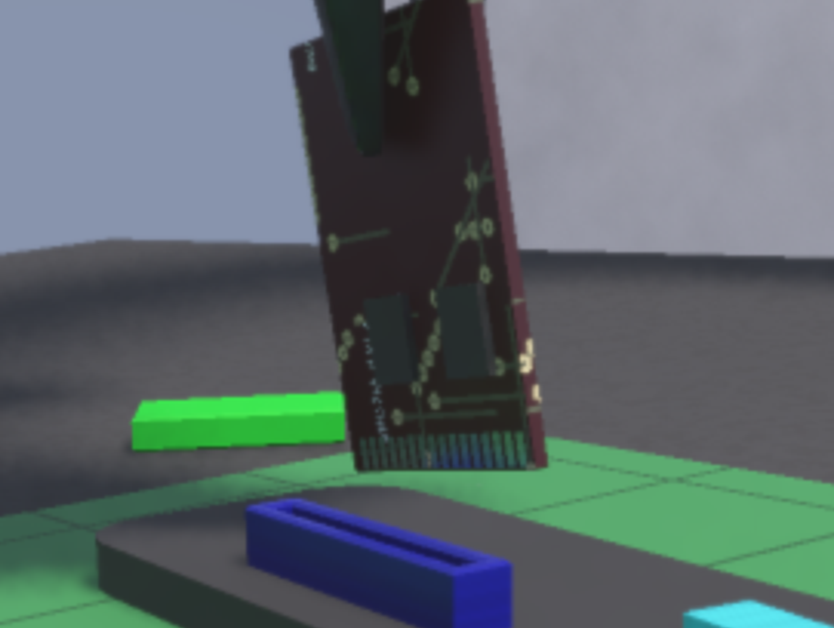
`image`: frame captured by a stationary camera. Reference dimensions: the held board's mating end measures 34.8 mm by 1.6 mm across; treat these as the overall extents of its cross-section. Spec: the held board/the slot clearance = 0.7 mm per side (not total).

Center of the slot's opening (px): (368, 530)
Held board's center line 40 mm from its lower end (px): (389, 97)
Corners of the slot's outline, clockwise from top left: (268, 505), (291, 501), (484, 559), (458, 564)
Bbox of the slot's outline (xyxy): [268, 501, 484, 564]
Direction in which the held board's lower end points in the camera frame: [0.18, 0.97, 0.16]
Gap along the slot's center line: 4.0 mm
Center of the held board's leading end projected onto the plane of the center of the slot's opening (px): (445, 506)
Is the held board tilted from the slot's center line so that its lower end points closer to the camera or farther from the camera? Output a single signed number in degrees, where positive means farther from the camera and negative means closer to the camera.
-6
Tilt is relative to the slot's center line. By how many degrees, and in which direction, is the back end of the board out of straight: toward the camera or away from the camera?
6°, away from the camera
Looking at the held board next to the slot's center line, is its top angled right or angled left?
Left
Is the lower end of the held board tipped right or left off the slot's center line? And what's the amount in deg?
Right, 7°
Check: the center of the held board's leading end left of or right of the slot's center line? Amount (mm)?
Right, 8.2 mm
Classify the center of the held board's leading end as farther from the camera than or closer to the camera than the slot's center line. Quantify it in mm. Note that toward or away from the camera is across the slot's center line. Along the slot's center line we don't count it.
Farther, 10.8 mm
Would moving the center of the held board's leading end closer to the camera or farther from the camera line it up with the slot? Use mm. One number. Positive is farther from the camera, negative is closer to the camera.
-10.8
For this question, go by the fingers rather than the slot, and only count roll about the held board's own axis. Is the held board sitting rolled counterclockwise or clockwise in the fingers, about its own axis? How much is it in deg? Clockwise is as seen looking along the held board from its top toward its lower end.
Counterclockwise, 23°
